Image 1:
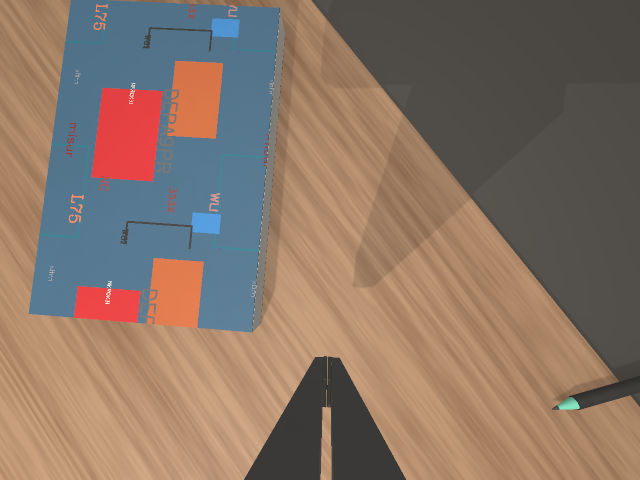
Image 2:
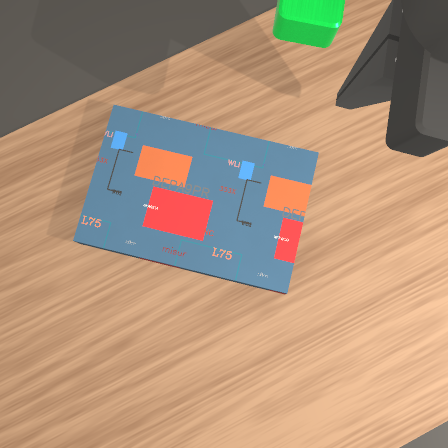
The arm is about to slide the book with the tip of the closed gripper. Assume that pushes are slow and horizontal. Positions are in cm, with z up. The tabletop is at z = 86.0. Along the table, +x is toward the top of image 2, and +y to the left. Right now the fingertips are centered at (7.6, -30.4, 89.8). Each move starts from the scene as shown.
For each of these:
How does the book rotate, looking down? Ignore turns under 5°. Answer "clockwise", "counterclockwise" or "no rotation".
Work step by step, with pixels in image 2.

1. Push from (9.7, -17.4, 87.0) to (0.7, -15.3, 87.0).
Center of mass: (198, 198)
Path: (189, 92) to (163, 190)
Looking along the push, its line passes 3.1 cm right of the center of mass.
Pushing on the right turns it counterclockwise.
Answer: counterclockwise

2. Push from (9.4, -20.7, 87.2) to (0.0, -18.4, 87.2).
Center of mass: (198, 198)
Path: (225, 95) to (199, 198)
Looking along the push, its line passes 0.1 cm left of the center of mass.
That leaves almost no lever to turn it.
Answer: no rotation
